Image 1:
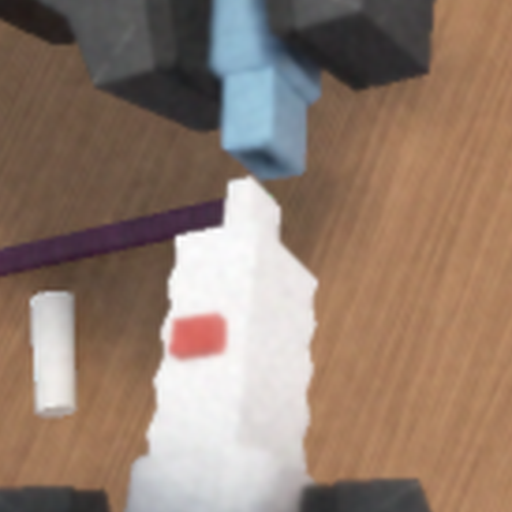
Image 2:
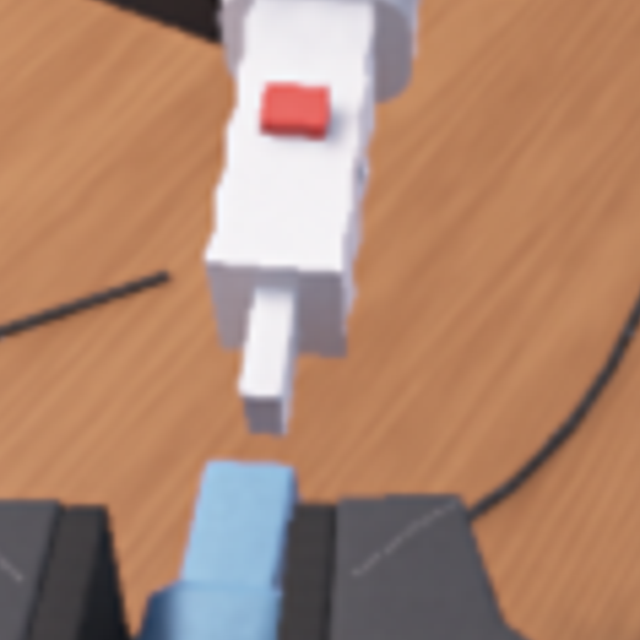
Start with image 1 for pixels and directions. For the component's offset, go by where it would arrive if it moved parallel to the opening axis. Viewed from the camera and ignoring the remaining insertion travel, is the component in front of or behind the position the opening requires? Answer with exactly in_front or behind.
in_front
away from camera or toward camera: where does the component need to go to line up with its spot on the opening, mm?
away from camera, 2.3 mm
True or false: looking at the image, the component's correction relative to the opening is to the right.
True
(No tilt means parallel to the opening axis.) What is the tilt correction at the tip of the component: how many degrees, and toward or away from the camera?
9.3° toward the camera
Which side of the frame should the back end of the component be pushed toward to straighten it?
Right
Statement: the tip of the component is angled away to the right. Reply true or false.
true
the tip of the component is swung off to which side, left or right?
right
